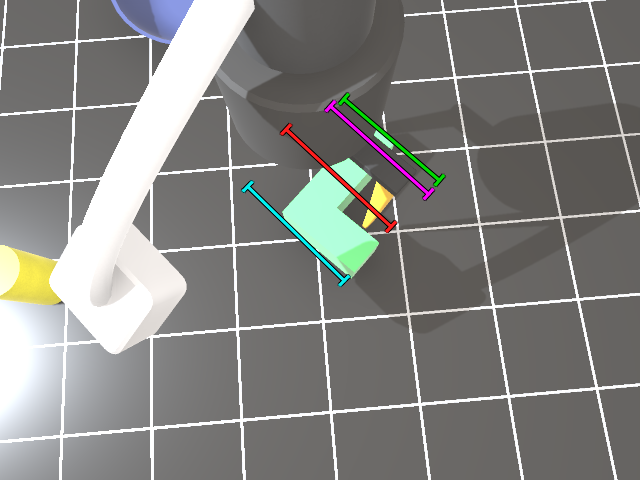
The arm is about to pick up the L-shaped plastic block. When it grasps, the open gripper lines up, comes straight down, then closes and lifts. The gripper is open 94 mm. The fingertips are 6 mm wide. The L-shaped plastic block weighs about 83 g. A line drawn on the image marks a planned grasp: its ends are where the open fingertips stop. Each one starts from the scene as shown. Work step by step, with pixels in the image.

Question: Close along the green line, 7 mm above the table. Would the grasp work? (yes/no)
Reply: Open fingertips: (343, 99) and (439, 180)
Way in: clear.
Between the pads: nothing. They close 8 mm to the side of it.
Answer: no

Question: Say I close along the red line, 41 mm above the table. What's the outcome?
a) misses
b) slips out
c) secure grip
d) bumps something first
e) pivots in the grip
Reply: Open fingertips: (286, 129) and (391, 226)
Way in: clear.
Between the pads: nothing. They close 12 mm short of it.
Answer: a
